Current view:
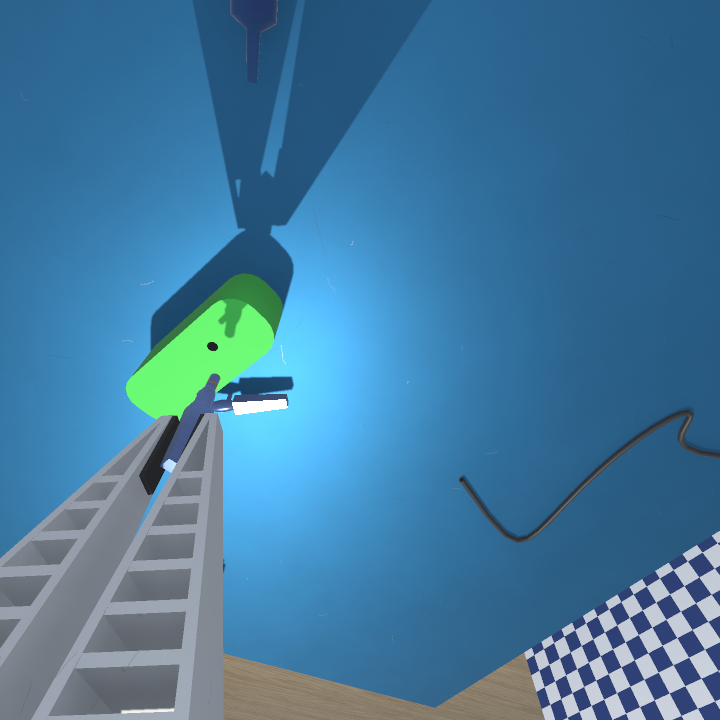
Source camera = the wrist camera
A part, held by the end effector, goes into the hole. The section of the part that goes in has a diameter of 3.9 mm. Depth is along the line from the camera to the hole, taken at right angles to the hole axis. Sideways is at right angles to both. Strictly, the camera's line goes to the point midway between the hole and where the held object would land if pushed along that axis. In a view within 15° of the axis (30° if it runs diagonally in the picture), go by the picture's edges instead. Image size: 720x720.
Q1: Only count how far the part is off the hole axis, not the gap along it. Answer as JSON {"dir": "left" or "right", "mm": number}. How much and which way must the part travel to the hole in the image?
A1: {"dir": "left", "mm": 6.2}

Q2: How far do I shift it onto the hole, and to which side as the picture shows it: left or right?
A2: 6.2 mm to the left

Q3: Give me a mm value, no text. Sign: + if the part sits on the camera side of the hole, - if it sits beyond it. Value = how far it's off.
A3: -1.8

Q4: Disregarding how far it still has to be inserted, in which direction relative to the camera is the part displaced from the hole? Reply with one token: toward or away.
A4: away
